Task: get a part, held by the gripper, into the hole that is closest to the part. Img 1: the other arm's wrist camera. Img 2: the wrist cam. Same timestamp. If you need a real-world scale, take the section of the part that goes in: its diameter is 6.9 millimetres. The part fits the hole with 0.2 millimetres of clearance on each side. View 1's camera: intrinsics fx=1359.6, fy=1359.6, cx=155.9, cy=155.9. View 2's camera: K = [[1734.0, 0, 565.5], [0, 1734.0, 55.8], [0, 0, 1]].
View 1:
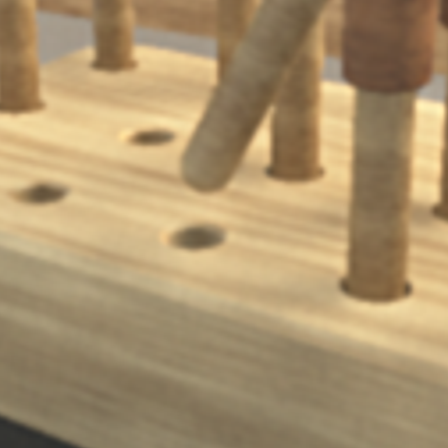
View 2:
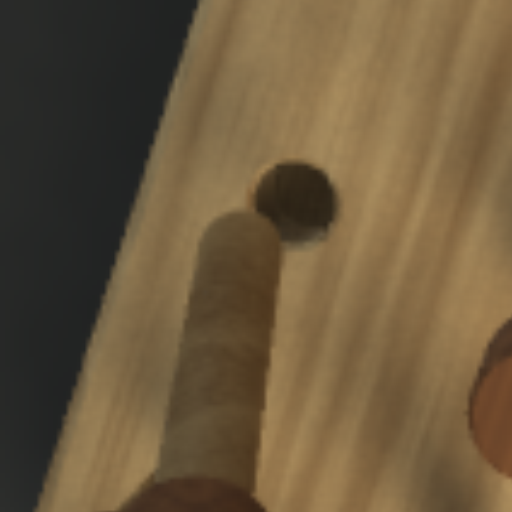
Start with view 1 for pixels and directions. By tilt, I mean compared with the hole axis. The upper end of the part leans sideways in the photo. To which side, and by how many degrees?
Right, 26°

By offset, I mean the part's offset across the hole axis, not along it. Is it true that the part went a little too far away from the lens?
No

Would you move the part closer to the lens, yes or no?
No

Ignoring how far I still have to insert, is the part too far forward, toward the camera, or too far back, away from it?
It's too far forward.
